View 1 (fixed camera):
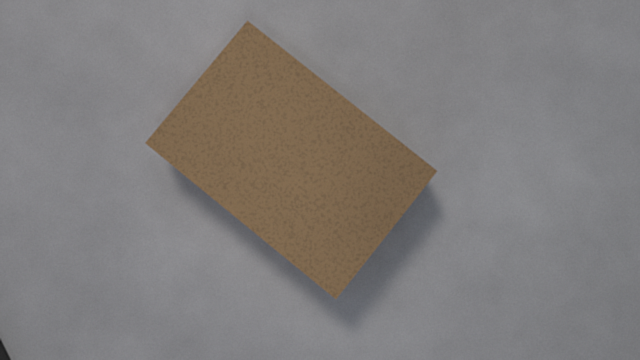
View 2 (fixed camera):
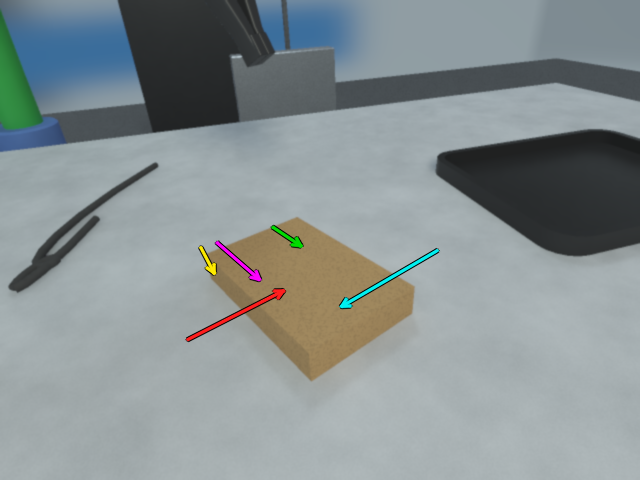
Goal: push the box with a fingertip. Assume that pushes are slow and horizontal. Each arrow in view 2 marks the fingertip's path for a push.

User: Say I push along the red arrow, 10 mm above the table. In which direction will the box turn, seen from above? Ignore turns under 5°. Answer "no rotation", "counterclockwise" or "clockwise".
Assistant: no rotation

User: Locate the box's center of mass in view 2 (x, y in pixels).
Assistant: (302, 282)
